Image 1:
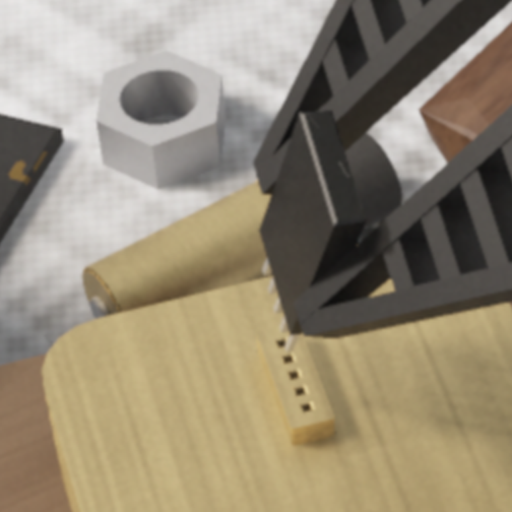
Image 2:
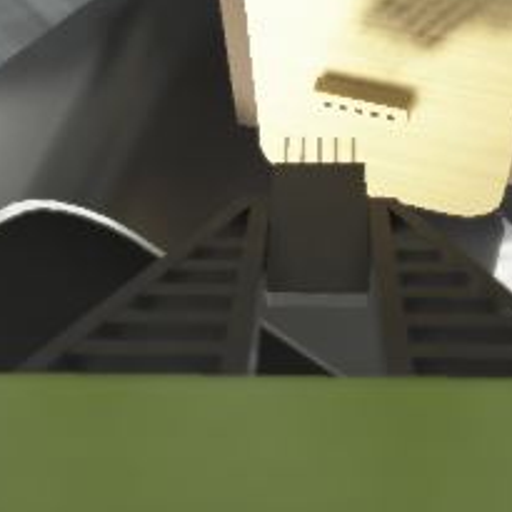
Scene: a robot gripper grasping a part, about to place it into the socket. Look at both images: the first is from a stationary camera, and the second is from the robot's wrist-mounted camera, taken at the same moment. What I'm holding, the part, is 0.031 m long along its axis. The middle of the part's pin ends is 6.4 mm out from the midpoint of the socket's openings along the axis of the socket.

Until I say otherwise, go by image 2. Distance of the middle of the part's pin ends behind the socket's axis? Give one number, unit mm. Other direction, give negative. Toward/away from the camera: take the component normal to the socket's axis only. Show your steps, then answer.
Image 2: tip at (319, 138), socket at (358, 111)
Image 1: tip at (277, 310), socket at (294, 374)
Let g be the gap along the axis, d the offset away from image 2's camera, and s the offset to the right in image 2
s ≈ -4.3 mm
In image 2 it looks 5.9 mm out along the axis: 0.8 g + 0.6 d + 0.01 s = 5.9
In image 1 it looks -1.4 mm across the axis (right is positive): -1.0 d + 0.02 s = -1.4
Solving: g = 6.4 mm, d = 1.3 mm
Answer: +1.3
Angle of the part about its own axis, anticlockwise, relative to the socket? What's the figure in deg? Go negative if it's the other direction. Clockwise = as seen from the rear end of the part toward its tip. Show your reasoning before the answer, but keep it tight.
Across its tip, its midline runs from (284, 138) to (355, 139)
Matched to the socket, that would run from (284, 138) to (355, 139)
So it's rolled about 0°
Answer: 0
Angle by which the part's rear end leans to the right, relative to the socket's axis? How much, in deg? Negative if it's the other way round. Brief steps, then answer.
Tip at (319, 138)
30 mm back along its center line: (318, 293)
If it were straight, that would be at (260, 306)
The difference has a component of 49.9 px to the right
At about 7.35 px/mm, that's 49.9 / 7.35 = 6.8 mm
Its rear end leans asin(6.8 / 30) = 13° that way, so its tip points to the left
Answer: +13
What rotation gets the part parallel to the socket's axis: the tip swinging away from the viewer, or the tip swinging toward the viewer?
Toward
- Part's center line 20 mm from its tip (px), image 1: (312, 220)
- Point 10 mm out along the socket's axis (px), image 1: (290, 316)
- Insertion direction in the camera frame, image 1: [0.02, 0.64, 0.77]
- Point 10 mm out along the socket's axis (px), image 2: (341, 161)
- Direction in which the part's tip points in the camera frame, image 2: [0.00, -0.74, 0.67]
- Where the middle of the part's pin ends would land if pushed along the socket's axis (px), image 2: (331, 106)
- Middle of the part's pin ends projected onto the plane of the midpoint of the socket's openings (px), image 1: (280, 347)
